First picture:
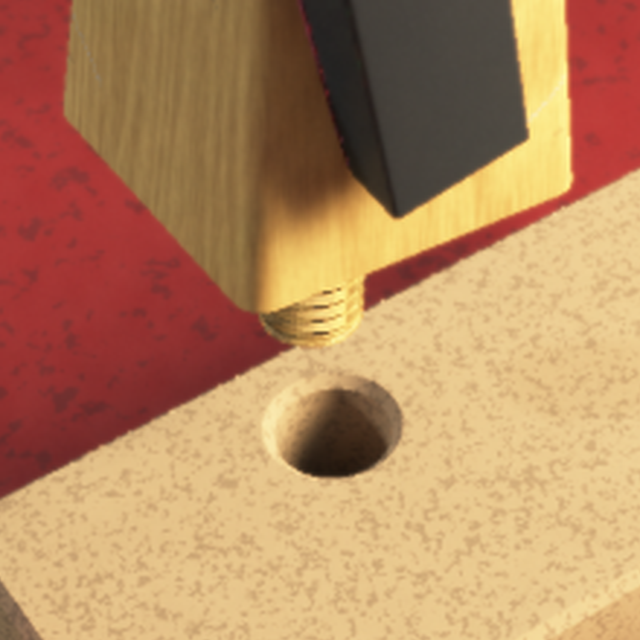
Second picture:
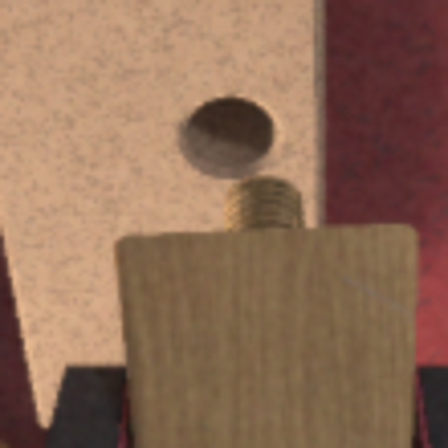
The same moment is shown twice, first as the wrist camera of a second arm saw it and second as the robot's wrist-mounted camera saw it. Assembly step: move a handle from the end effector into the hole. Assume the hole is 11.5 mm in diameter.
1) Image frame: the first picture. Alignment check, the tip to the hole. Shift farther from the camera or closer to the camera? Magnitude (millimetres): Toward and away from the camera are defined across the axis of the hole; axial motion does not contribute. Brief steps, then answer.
The first picture: tip at (309,314), hole at (332,425)
The second picture: tip at (263,200), hole at (230,138)
Let g be the gap along the axis, d the offset away from the first picture's camera, and s the offset to the right in the first picture
s ≈ -1.2 mm
In the first picture it looks 10.4 mm out along the axis: 0.66 g + 0.75 d = 10.4
In the second picture it looks 4.1 mm across the axis (right is positive): 0.9 d - 0.44 s = 4.1
Solving: g = 11.2 mm, d = 4.0 mm
Final answer: closer, 4.0 mm

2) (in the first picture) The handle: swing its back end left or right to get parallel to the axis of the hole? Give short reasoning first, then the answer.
Tip at (309,314)
20 mm back along its center line: (314,138)
If it were straight, that would be at (294,150)
The difference has a component of 20.4 px right
At about 11.71 px/mm, that's 20.4 / 11.71 = 1.7 mm
Its back end leans asin(1.7 / 20) = 5° that way, so its tip points left
Final answer: left

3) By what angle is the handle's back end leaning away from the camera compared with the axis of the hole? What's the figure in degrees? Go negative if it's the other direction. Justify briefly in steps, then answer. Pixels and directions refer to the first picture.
If it were straight, the handle would be seen about 44° from end-on
It's seen about 48° from end-on
Its back end leans 48 - 44 = 4° farther from the camera, so its tip points closer to the camera
Final answer: 4
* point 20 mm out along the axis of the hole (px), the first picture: (319,277)
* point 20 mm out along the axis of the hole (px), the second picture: (229,244)
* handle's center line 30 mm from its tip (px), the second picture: (271,399)
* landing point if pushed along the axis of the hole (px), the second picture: (262,142)
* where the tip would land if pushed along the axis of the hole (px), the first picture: (317,395)
